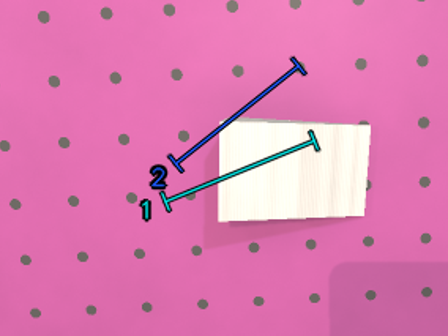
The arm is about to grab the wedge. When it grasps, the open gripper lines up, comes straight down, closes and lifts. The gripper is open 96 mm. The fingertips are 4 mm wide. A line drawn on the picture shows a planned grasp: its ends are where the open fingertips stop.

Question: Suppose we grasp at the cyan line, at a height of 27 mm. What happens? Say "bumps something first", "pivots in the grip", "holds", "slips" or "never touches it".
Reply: slips
